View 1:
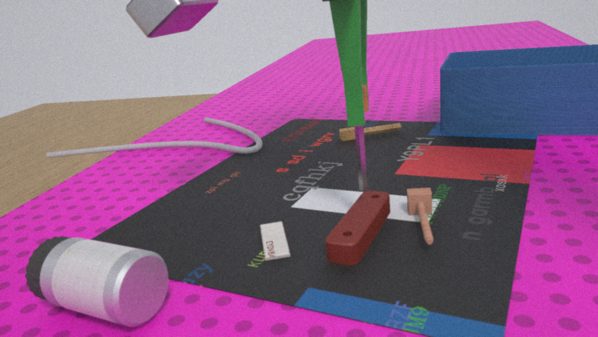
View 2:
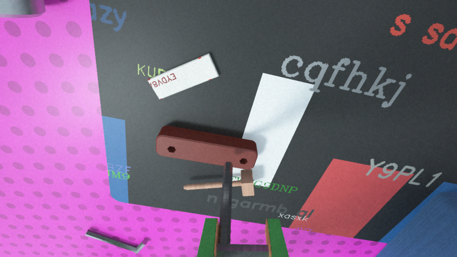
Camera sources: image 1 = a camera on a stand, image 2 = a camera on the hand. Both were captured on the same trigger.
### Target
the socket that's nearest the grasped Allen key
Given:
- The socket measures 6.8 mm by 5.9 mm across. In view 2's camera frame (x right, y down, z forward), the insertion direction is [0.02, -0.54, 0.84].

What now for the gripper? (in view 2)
Turn the grasped Allen key 13 degrees clockwise, as seen from its back end. Move the grasped Allen key 11.6 mm to the right and 6.2 mm further from the camera. Then slide it straight in.
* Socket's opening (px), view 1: [375, 196]
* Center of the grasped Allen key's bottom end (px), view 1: [363, 190]
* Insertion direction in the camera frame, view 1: [0.11, 0.93, 0.34]
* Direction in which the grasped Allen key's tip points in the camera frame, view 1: [0.12, 0.93, 0.36]
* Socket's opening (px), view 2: [243, 161]
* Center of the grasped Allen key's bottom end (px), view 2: [228, 164]
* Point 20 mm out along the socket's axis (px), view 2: [244, 180]
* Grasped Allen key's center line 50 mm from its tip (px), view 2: [224, 226]
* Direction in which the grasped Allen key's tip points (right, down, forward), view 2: [0.04, -0.54, 0.84]
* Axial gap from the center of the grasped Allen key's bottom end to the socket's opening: 10.1 mm
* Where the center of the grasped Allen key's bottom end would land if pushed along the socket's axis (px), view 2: [228, 155]
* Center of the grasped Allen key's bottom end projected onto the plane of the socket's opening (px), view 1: [364, 203]
